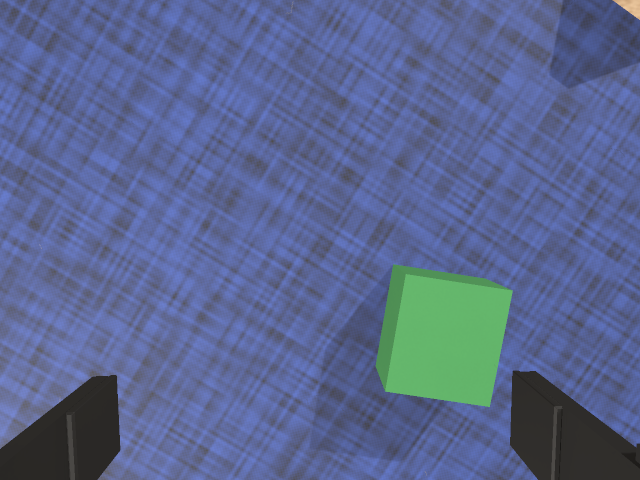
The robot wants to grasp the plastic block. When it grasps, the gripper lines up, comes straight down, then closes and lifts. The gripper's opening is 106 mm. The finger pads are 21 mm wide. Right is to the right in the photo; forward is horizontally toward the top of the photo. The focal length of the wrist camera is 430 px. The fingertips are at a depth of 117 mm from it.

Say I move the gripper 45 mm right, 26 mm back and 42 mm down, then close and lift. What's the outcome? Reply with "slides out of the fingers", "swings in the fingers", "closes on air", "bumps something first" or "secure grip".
closes on air

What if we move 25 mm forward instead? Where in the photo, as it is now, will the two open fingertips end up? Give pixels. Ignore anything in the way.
(115, 321) and (514, 317)

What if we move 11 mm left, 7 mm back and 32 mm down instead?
(129, 387) and (435, 383)

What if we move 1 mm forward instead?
(119, 409) and (510, 404)
